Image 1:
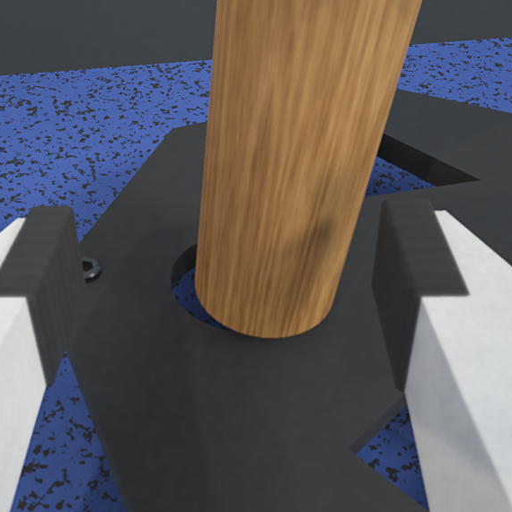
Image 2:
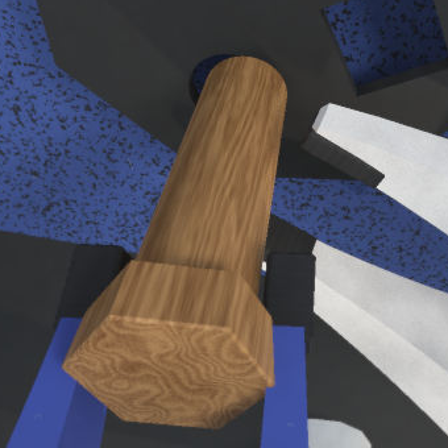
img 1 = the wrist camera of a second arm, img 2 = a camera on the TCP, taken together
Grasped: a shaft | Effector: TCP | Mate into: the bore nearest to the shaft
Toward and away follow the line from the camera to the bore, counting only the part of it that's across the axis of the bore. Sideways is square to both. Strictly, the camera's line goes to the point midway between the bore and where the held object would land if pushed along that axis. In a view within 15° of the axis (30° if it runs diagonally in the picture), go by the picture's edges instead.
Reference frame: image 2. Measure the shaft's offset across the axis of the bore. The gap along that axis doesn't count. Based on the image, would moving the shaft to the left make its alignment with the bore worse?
No

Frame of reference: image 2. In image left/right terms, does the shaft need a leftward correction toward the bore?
Yes

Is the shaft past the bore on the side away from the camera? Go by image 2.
No
